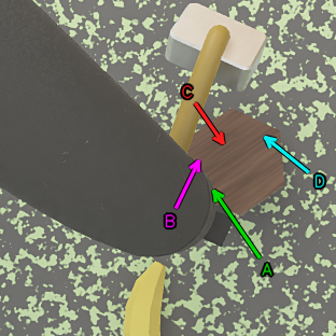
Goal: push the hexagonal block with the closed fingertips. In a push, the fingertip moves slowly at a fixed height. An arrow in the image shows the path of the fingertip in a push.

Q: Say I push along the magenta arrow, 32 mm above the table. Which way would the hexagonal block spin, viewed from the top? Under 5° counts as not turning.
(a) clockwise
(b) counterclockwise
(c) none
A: a
